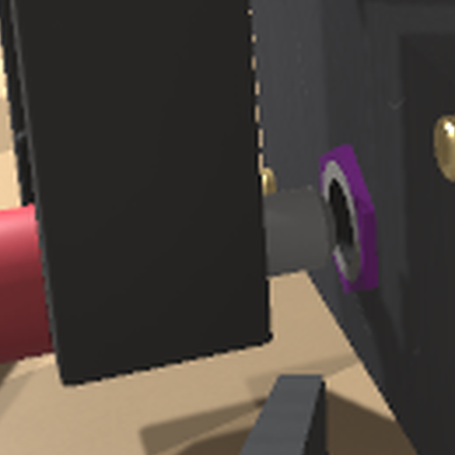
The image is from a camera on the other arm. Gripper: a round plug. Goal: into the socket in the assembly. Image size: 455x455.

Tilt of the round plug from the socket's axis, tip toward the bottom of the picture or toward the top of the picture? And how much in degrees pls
0°
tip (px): [328, 224]
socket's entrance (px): [341, 221]
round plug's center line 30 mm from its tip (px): [65, 274]
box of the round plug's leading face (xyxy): [320, 196, 336, 252]
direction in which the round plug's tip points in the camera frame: [0.92, -0.13, 0.36]
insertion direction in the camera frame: [0.92, -0.14, 0.36]
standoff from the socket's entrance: 1.7 mm
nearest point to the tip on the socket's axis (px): [327, 224]
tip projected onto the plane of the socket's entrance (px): [341, 221]
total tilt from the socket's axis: 0°
